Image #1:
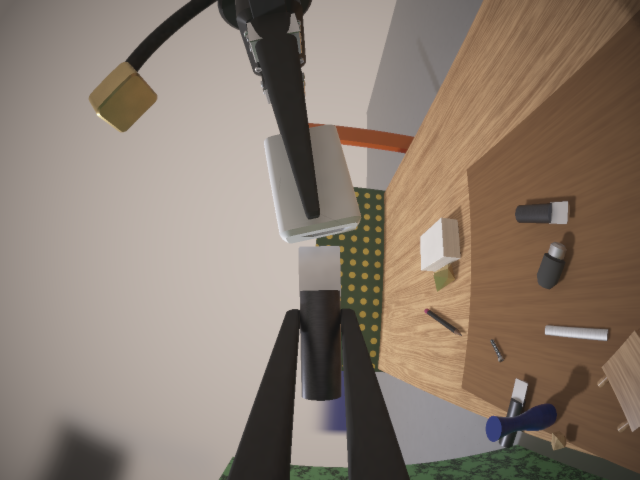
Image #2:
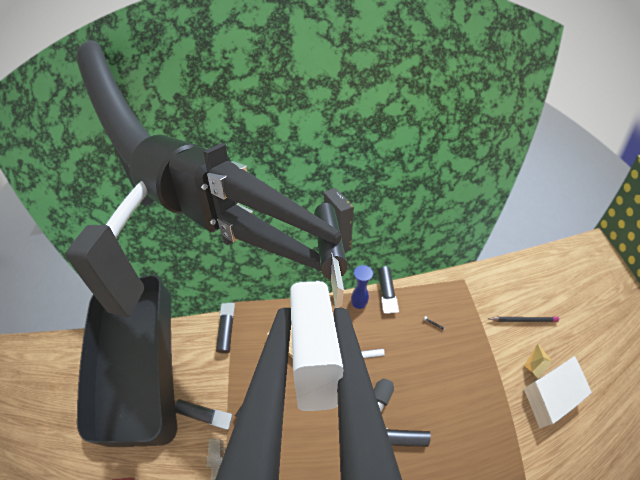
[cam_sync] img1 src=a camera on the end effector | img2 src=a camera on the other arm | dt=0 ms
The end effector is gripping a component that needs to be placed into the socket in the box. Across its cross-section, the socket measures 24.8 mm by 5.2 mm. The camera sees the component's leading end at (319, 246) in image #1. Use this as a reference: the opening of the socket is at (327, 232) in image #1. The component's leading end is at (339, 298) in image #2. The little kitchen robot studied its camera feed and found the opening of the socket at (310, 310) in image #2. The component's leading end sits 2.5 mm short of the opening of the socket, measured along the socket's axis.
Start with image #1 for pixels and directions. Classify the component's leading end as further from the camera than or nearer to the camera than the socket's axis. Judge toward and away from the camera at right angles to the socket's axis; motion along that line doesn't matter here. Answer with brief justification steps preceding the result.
Image #1: tip at (319, 246), socket at (327, 232)
Image #2: tip at (339, 298), socket at (310, 310)
Let g be the gap along the axis, d the offset away from image #1's camera, and s the offset to the right in image #1
s ≈ -5.5 mm
In image #1 it looks 6.2 mm out along the axis: 0.97 g + 0.24 d + 0.01 s = 6.2
In image #2 it looks 16.4 mm across the axis (right is positive): 1.0 d - 0.09 s = 16.4
Solving: g = 2.5 mm, d = 15.9 mm
Answer: Further

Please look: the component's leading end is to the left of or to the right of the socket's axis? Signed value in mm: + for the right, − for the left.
-5.5

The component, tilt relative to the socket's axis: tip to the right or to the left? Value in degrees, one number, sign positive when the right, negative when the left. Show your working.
Tip at (319, 246)
50 mm back along its center line: (320, 345)
If it were straight, that would be at (340, 343)
The difference has a component of 19.6 px to the left
At about 2.01 px/mm, that's 19.6 / 2.01 = 9.8 mm
Its back end leans asin(9.8 / 50) = 11° that way, so its tip points to the right
Answer: +11
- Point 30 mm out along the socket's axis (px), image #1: (342, 297)
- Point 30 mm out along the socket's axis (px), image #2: (306, 277)
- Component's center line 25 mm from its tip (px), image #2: (333, 265)
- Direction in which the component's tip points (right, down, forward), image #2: [0.09, 0.68, -0.73]
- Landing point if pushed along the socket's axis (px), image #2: (340, 301)
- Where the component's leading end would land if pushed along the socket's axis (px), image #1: (318, 242)
